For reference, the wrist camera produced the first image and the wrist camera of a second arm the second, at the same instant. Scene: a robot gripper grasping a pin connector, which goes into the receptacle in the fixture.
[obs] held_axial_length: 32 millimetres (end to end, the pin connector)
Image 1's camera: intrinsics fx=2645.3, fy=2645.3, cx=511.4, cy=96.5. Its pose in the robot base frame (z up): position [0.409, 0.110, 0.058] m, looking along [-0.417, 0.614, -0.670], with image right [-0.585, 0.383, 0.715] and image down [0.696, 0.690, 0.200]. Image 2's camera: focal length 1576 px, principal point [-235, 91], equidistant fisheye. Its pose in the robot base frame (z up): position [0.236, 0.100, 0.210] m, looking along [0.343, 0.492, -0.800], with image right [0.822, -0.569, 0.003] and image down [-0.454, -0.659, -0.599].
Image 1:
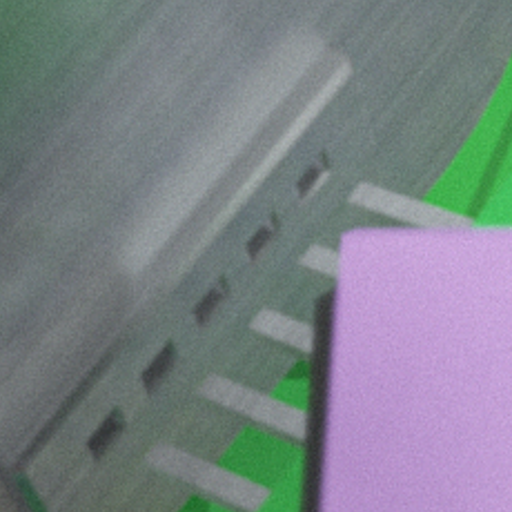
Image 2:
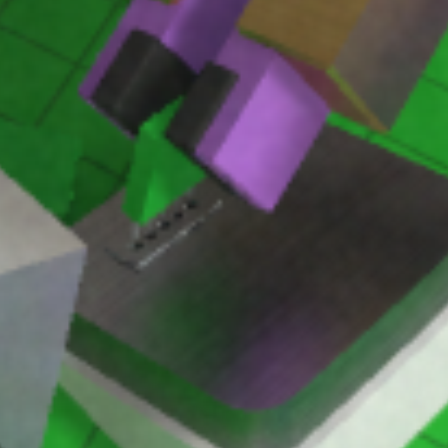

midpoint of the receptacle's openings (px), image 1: [212, 303]
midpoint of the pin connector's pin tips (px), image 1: [260, 325]
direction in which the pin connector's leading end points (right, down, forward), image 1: [-0.75, -0.22, 0.62]
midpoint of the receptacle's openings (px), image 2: [164, 225]
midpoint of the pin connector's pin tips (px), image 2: [161, 216]
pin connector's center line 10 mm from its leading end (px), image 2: [170, 183]
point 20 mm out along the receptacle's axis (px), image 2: [152, 135]
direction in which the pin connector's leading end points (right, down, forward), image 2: [0.06, 0.63, 0.78]
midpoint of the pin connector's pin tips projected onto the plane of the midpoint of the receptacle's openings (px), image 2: [163, 225]
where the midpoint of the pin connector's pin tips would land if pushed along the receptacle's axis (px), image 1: [216, 297]
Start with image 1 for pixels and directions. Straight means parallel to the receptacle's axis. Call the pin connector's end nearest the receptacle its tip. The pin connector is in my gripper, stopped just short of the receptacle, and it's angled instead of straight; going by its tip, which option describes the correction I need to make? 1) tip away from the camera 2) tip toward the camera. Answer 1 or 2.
2
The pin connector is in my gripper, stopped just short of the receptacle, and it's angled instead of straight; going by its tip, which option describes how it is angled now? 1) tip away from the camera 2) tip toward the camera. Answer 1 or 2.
1
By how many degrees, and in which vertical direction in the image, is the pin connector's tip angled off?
7° down
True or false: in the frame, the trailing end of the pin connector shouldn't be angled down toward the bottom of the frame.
False
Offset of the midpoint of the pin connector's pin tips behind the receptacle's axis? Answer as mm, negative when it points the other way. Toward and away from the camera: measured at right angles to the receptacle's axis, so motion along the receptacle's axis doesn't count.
0.1
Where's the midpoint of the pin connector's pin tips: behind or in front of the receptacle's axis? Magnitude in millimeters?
0.1 mm behind
